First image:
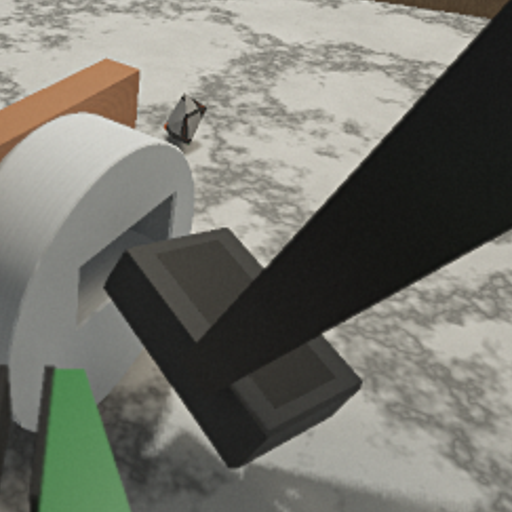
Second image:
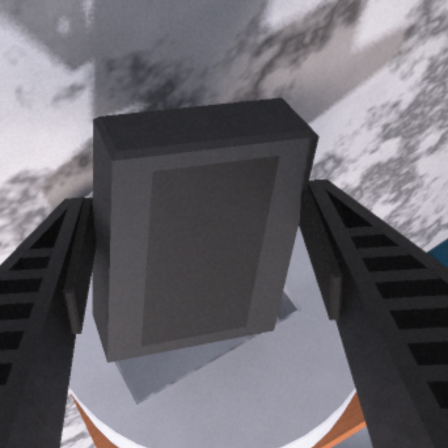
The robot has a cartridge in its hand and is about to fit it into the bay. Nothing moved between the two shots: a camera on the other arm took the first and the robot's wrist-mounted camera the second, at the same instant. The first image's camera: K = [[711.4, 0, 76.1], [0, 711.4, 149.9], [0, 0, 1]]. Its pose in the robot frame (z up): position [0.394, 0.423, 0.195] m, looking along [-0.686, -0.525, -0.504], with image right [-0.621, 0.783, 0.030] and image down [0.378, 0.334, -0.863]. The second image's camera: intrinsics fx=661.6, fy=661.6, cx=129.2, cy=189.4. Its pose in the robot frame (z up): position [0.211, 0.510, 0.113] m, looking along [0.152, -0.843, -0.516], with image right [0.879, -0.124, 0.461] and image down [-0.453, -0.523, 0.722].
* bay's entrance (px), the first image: [129, 256]
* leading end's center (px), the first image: [166, 253]
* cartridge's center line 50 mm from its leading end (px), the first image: [270, 385]
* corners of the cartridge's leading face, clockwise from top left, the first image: [125, 248], [221, 227], [200, 257], [105, 281]
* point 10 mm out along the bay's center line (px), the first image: [155, 270]
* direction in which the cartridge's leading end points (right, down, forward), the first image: [-0.51, -0.66, 0.55]
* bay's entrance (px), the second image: [198, 319]
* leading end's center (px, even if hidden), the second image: [182, 325]
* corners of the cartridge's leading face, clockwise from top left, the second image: [97, 319], [244, 293], [266, 331], [111, 361]
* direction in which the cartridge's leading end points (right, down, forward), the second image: [-0.03, 0.81, 0.58]
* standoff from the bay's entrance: 9.5 mm
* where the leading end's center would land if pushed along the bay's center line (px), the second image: [184, 337]
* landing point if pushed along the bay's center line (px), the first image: [141, 241]

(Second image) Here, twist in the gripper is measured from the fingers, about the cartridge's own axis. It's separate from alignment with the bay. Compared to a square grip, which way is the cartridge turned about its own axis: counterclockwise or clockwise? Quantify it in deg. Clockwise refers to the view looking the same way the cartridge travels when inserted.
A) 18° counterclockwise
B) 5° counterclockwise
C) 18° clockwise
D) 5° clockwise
A

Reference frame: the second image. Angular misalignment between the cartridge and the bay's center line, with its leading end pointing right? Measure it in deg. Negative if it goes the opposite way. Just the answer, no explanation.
-10

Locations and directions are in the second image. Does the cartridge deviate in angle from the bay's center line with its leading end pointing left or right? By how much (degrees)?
left, 10°

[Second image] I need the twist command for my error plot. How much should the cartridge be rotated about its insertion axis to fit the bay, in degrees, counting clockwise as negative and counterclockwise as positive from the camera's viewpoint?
11°

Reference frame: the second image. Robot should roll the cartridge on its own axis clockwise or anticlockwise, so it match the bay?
anticlockwise

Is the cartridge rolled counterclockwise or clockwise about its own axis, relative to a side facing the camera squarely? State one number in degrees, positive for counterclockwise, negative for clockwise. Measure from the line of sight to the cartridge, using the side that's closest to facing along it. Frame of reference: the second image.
24

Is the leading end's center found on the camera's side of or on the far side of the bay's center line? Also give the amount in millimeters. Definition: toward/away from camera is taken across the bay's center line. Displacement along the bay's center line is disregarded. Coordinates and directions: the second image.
camera's side, 4.8 mm

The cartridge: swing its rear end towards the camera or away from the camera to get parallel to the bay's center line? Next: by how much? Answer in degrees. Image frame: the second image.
towards, 22°

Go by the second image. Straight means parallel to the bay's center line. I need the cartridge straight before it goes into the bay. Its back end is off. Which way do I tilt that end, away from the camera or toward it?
Toward the camera.

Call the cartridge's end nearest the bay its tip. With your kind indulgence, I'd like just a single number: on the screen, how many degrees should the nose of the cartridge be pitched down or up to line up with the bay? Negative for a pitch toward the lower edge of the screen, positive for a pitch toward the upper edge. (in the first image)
-24°

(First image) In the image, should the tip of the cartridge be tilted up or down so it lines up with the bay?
down
